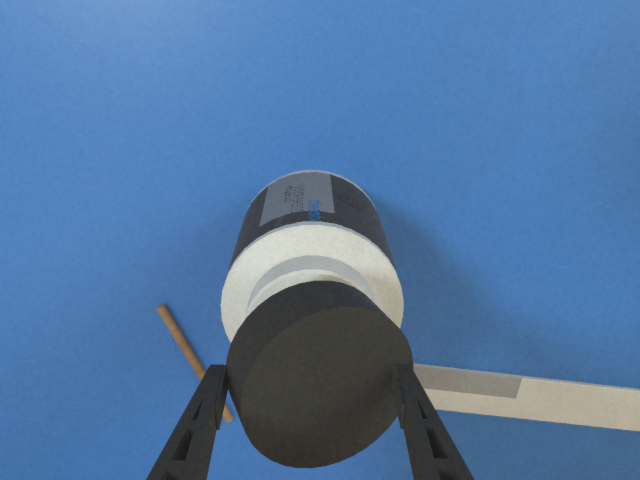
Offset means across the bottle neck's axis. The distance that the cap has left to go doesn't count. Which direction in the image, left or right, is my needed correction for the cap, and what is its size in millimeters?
Right, 1.1 mm
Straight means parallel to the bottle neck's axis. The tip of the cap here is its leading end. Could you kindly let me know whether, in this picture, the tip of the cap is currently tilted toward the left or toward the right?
The tip is tilted toward the left.
